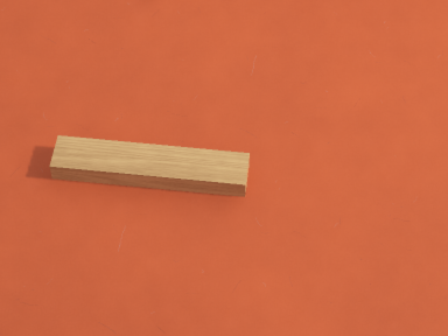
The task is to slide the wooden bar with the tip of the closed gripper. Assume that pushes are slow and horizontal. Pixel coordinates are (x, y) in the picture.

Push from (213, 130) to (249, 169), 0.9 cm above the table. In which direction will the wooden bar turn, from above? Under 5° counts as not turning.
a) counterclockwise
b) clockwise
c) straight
b
